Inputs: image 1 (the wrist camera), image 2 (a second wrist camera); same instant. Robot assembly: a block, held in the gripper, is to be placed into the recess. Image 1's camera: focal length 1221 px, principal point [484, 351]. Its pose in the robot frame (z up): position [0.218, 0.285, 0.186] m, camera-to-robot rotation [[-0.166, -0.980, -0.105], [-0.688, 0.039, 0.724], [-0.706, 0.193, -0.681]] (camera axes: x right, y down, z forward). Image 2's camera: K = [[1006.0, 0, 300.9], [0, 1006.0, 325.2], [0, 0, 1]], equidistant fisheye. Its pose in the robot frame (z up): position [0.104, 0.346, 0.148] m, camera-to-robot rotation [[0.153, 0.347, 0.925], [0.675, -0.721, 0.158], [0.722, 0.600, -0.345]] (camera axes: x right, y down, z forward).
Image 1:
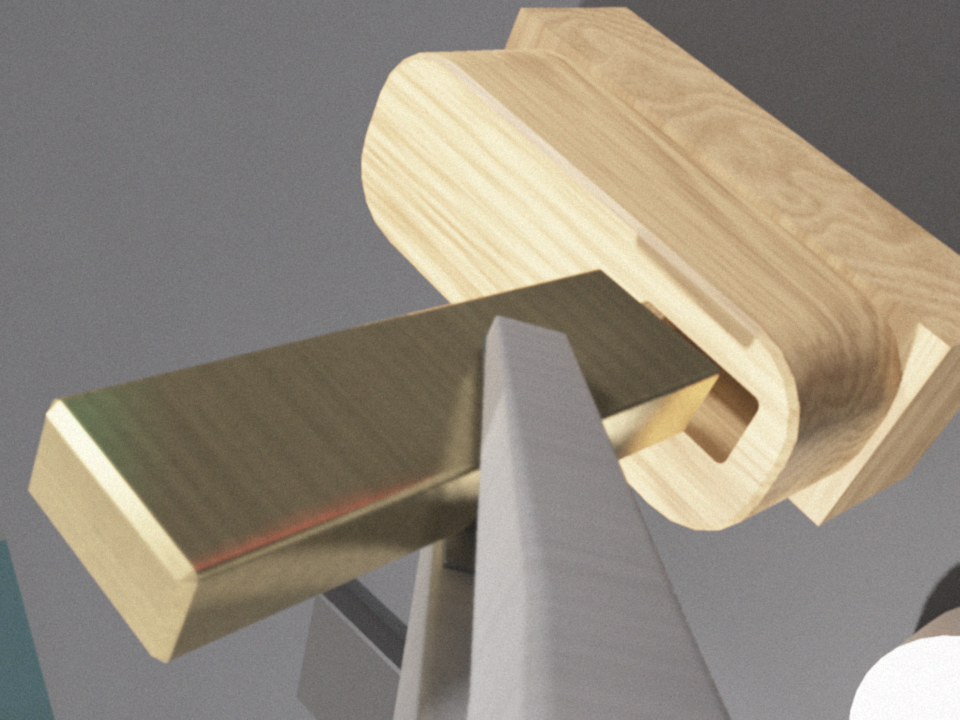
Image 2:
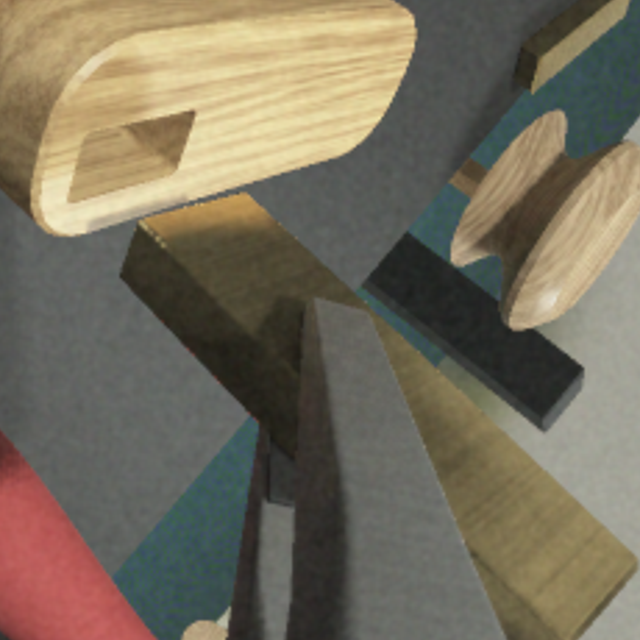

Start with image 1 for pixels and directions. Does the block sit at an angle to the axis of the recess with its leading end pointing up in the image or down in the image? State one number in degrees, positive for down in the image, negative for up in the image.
-1
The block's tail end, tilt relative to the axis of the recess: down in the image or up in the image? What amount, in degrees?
down, 1°
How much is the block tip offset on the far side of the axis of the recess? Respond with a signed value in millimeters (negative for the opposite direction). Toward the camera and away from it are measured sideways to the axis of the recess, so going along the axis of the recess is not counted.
-3.4
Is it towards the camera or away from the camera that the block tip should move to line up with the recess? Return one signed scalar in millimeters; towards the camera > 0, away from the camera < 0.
-3.4
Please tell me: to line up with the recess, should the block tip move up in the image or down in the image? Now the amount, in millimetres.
down, 4.5 mm
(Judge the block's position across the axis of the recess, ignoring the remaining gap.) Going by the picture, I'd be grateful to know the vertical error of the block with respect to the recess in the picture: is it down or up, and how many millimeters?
Up, 4.5 mm
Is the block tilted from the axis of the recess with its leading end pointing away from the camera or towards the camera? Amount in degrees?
away, 4°
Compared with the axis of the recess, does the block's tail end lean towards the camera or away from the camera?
towards
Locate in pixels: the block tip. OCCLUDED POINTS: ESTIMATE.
[642, 348]
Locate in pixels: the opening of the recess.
[682, 381]
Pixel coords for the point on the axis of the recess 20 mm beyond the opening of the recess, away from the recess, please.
[556, 425]
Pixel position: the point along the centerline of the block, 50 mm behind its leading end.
[241, 484]
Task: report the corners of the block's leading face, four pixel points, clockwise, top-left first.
[603, 274], [716, 370], [682, 423], [575, 328]
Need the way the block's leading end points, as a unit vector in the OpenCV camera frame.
[0.66, -0.19, 0.73]
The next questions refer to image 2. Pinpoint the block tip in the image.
[180, 230]
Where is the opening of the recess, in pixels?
[133, 155]
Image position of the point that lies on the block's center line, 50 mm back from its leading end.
[505, 546]
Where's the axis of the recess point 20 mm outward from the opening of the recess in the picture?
[257, 255]
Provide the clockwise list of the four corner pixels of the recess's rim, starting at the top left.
[84, 133], [198, 108], [176, 174], [65, 205]
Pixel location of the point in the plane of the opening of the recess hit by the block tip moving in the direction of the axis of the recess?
[132, 190]
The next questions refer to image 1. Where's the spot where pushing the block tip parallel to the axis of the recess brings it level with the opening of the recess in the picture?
[692, 332]
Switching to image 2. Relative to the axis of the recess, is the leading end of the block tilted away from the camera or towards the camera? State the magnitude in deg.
away, 1°
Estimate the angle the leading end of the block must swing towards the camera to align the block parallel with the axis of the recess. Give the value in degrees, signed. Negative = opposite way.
1
